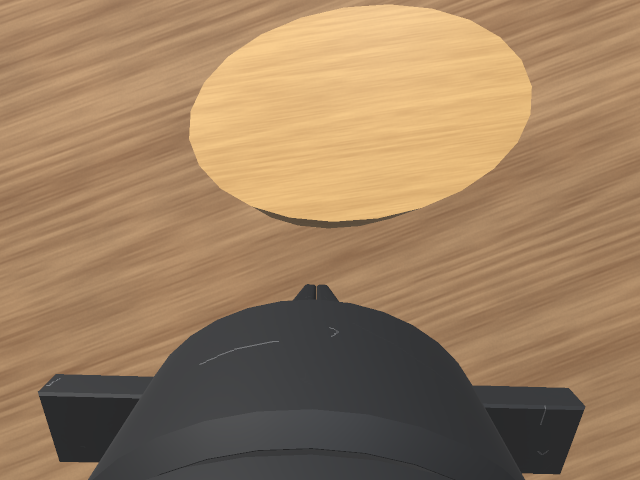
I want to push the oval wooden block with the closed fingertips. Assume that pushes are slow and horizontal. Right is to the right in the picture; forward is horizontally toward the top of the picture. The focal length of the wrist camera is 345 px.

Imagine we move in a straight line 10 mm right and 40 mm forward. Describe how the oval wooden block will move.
It slides along with almost no turn.
